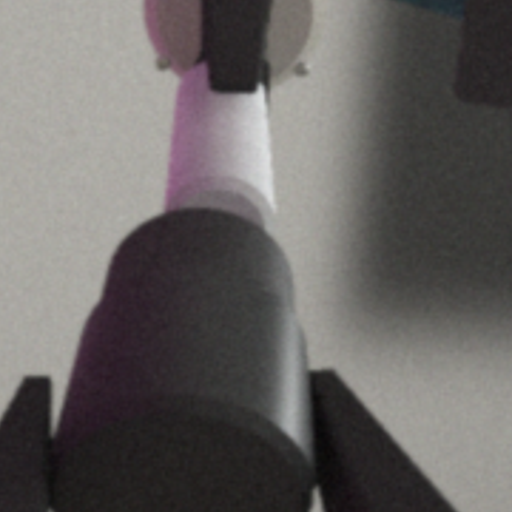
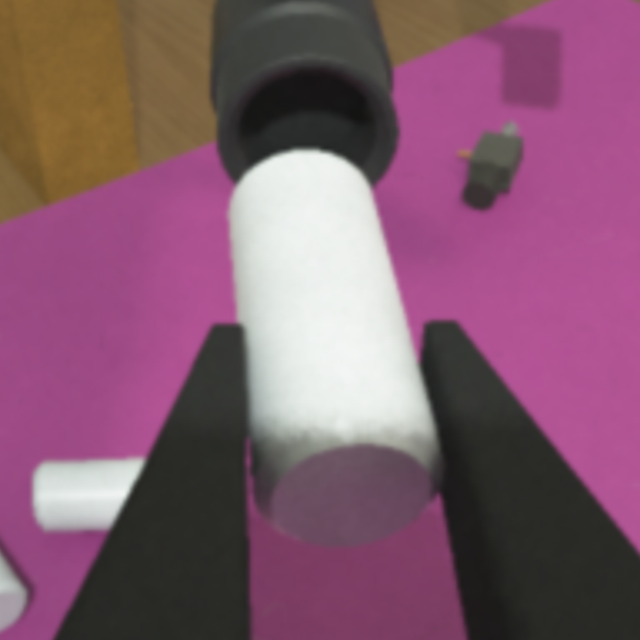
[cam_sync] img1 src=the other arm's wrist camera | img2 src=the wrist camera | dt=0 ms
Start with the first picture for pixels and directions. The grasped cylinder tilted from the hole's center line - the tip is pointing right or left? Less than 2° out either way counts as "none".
none
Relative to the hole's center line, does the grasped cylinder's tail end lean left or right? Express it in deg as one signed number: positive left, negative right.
1
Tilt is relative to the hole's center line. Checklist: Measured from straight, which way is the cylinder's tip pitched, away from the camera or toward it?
The tip is pitched 3° away from the camera.
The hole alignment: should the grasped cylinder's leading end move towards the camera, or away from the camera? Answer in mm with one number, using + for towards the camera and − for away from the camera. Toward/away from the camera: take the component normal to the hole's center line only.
2.8
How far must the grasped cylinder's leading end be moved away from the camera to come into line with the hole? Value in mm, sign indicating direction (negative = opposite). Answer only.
-2.8
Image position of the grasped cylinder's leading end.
(218, 229)
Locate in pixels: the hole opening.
(199, 287)
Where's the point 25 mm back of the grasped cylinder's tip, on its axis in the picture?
(219, 166)
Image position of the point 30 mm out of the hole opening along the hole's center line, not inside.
(206, 204)
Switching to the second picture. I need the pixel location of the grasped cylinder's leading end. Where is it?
(300, 205)
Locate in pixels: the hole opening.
(308, 138)
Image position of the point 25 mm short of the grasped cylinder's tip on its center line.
(317, 306)
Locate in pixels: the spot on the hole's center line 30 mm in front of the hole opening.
(320, 235)
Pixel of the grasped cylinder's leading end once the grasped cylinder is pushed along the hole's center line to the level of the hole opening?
(292, 125)
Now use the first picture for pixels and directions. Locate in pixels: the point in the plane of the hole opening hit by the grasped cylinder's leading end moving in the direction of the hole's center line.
(213, 302)
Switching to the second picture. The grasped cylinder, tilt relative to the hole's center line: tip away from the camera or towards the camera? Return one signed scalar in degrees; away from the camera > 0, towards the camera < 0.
-2
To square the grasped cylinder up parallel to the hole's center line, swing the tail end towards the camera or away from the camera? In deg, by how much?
2° towards
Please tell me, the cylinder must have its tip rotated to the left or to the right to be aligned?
To the right.
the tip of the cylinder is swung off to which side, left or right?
left
